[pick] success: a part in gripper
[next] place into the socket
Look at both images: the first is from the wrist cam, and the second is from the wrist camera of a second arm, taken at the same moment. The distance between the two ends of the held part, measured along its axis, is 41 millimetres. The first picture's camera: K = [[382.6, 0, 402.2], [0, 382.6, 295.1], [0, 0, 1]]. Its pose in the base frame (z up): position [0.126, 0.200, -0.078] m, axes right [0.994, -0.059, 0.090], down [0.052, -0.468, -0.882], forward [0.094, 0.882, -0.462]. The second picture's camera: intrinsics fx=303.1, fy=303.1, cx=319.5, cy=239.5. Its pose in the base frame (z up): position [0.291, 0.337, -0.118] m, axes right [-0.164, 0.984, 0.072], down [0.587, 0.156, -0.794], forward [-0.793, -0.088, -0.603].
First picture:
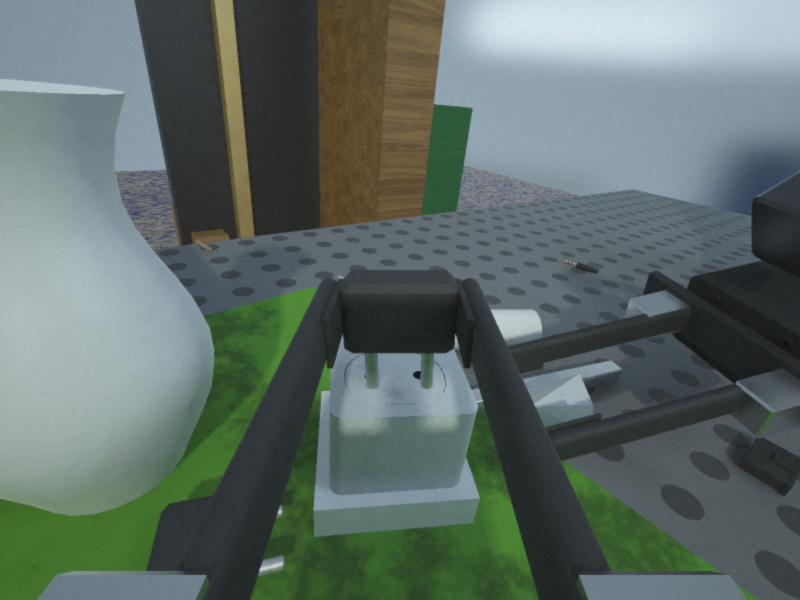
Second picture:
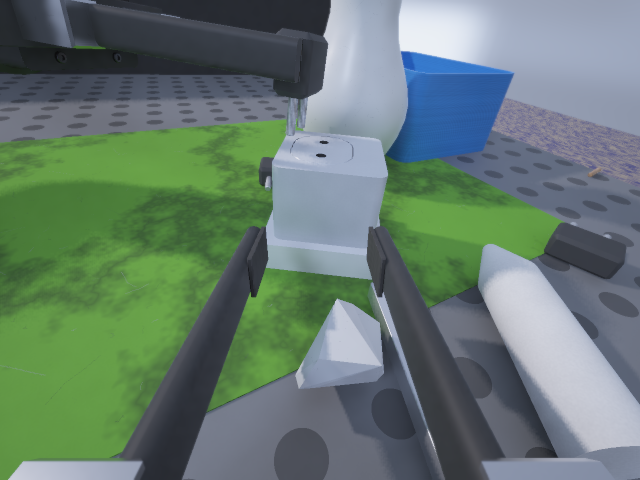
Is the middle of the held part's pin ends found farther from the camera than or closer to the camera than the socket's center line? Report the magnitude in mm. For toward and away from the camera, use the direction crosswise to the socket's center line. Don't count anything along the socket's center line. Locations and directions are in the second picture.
2.3 mm farther

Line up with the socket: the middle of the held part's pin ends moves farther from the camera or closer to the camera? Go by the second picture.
closer

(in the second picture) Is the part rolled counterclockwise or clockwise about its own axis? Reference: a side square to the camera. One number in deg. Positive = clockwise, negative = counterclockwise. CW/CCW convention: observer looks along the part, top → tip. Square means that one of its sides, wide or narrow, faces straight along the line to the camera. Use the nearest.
+15

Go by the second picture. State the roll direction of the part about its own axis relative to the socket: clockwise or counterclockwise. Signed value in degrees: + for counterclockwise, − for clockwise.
-8

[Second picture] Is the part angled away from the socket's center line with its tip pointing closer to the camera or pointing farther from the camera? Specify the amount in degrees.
4° closer

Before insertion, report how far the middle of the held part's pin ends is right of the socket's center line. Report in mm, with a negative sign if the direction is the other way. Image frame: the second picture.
-14.2

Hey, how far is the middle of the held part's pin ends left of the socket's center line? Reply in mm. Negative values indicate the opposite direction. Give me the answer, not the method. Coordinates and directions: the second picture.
+14.2

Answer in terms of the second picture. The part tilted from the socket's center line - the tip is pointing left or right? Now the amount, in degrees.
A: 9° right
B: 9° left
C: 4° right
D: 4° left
D

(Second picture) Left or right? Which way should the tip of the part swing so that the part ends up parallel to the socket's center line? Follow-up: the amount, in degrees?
4° right

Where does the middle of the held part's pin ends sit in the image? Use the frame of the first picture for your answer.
[399, 386]

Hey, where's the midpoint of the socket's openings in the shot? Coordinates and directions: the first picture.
[395, 375]

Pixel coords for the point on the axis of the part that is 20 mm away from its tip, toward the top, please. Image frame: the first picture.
[399, 336]

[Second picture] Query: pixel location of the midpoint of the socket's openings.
[322, 148]

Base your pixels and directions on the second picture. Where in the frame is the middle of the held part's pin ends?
[295, 131]

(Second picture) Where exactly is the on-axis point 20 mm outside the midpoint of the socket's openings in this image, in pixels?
[325, 107]

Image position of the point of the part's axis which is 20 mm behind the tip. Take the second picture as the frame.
[299, 87]

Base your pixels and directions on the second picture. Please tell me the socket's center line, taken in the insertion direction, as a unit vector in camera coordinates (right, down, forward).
[-0.07, 0.79, 0.60]

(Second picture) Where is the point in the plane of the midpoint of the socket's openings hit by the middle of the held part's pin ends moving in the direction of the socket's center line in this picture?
[295, 145]

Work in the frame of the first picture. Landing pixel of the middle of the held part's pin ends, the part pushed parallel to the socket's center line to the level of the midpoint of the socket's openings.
[397, 401]
